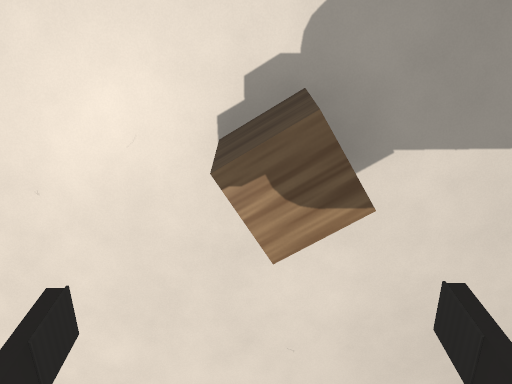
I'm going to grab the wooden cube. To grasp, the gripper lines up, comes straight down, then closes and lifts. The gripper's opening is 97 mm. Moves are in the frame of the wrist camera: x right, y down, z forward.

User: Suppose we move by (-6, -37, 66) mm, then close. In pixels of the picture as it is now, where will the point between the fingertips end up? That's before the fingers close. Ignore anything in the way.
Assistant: (242, 177)

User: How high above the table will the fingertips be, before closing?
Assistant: 26 mm

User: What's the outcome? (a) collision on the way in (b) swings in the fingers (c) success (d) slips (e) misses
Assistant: a

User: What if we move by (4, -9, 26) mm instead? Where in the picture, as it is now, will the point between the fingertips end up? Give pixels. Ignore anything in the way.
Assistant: (267, 257)

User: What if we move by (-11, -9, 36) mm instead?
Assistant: (223, 255)

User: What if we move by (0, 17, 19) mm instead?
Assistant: (256, 346)
